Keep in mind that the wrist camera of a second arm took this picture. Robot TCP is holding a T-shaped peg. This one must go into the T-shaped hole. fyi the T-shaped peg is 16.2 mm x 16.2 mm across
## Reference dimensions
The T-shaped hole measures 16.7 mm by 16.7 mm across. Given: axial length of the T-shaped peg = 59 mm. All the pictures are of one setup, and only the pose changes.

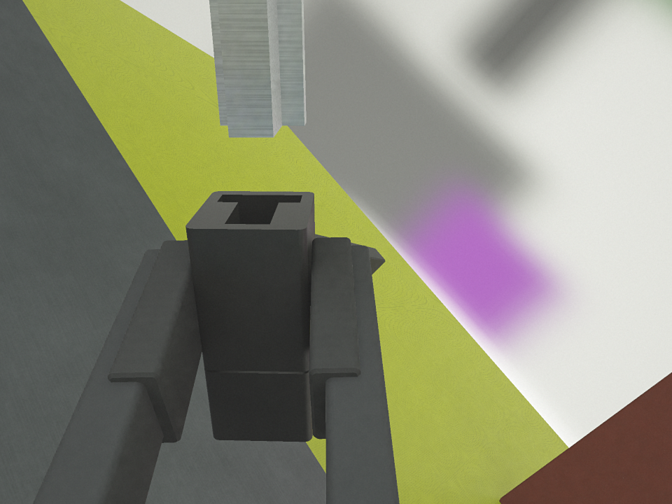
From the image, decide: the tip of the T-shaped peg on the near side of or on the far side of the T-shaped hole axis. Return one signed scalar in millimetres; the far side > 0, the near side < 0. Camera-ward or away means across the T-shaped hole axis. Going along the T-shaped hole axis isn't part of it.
+2
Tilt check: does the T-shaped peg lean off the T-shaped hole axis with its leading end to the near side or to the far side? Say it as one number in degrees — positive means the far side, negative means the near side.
-1
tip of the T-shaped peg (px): (259, 129)
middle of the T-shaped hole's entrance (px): (255, 208)
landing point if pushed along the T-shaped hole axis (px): (263, 205)

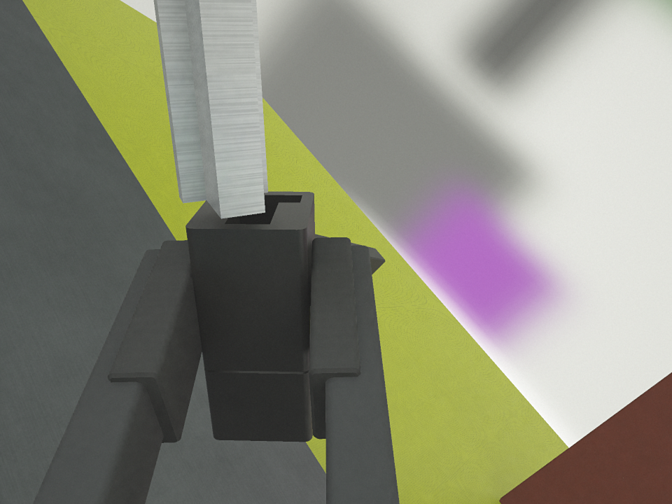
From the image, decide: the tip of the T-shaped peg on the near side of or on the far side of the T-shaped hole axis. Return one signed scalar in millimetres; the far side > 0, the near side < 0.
-4
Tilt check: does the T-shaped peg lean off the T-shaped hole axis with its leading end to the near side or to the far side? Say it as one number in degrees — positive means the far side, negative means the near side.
-2
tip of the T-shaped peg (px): (231, 203)
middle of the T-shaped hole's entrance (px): (255, 208)
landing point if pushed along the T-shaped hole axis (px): (233, 216)

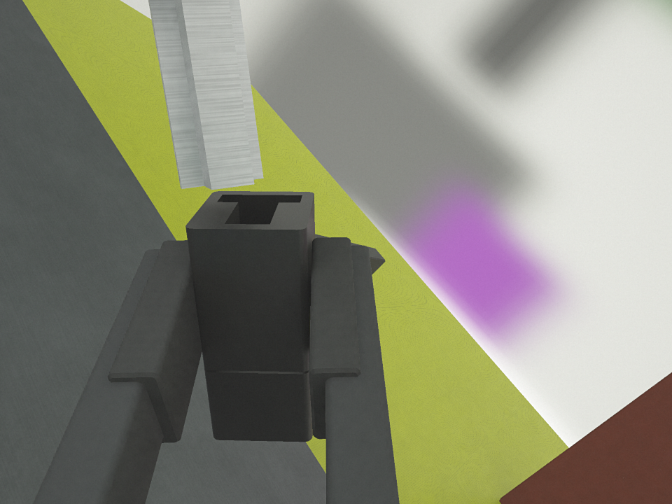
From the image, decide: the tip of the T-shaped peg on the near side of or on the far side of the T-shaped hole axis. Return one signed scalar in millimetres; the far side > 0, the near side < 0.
+3
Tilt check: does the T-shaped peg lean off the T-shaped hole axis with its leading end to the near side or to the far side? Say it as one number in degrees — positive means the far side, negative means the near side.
-12
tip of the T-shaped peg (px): (226, 184)
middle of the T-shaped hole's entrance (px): (255, 208)
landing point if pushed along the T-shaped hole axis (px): (228, 205)

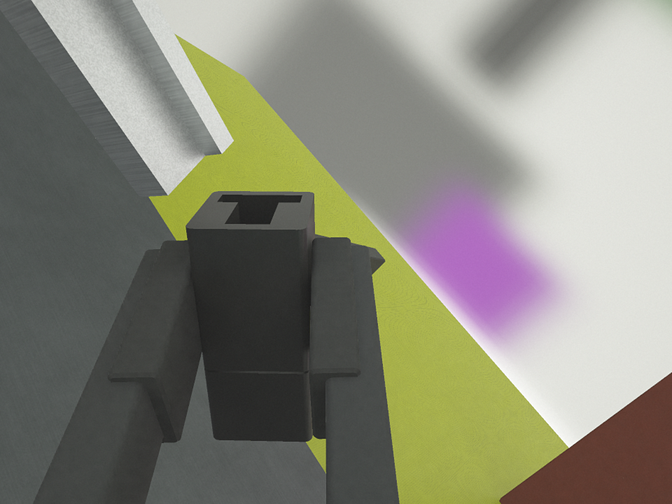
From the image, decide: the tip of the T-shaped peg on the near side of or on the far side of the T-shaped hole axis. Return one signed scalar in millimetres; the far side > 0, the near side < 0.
+4
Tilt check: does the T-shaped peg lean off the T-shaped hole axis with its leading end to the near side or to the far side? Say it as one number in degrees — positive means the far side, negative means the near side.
+10
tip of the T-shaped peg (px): (179, 169)
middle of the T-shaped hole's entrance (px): (255, 208)
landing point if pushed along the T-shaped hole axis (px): (184, 207)

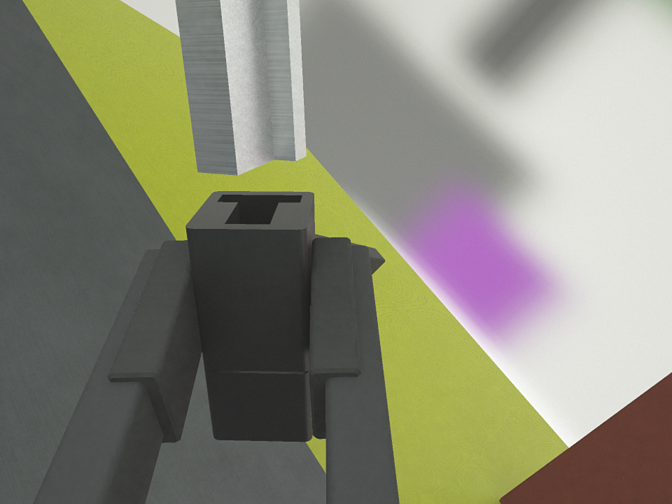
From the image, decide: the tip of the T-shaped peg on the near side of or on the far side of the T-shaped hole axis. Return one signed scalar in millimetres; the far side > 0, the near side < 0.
-6
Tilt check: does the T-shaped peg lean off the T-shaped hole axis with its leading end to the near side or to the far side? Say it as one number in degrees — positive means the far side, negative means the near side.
-2
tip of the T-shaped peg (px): (244, 163)
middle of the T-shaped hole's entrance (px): (255, 208)
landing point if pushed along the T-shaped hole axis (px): (248, 219)

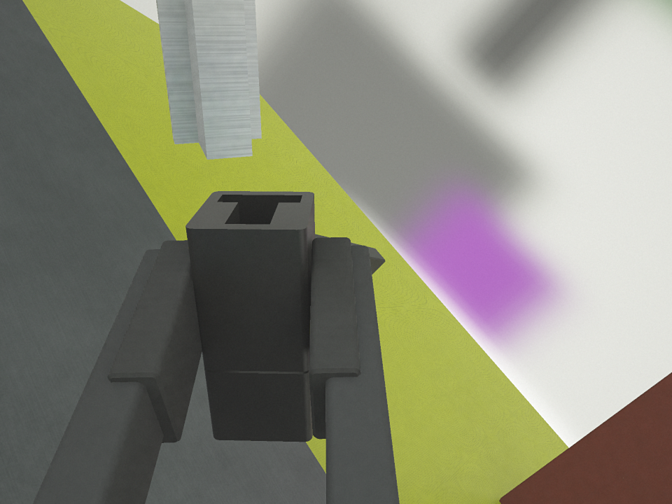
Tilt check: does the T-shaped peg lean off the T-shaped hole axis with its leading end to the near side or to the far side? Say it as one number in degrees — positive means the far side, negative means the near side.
+2
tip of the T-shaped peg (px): (222, 146)
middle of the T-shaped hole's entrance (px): (255, 208)
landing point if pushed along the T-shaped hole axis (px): (228, 208)

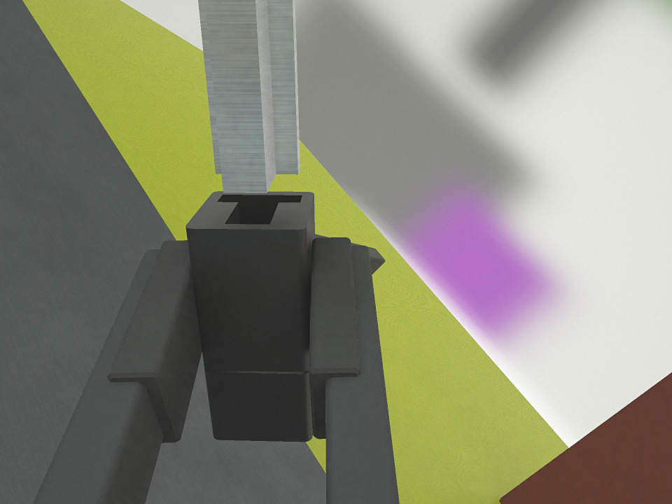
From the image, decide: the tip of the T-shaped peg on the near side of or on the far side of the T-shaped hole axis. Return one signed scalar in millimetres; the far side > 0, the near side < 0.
0
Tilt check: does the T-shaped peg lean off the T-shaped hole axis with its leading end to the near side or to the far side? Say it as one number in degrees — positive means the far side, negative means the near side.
0
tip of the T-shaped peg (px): (253, 179)
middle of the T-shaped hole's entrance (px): (255, 208)
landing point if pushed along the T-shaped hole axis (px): (255, 208)

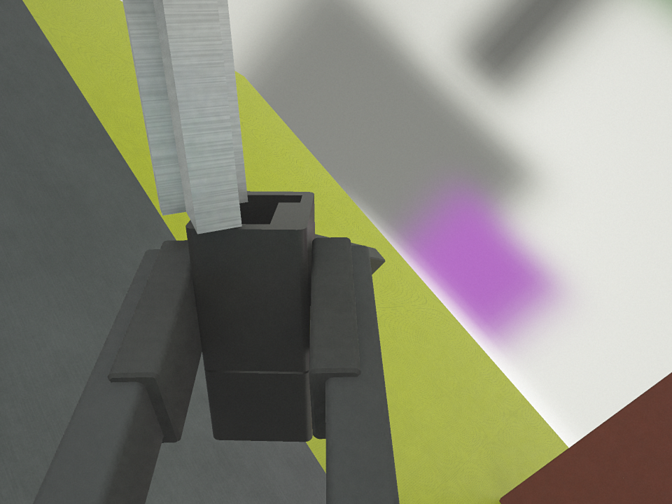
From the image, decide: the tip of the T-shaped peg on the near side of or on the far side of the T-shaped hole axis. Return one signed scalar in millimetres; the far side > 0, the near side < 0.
-3
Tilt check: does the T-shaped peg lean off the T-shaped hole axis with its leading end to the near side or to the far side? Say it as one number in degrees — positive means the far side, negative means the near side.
0
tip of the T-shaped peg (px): (210, 215)
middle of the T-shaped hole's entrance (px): (255, 208)
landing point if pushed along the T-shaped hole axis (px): (210, 216)
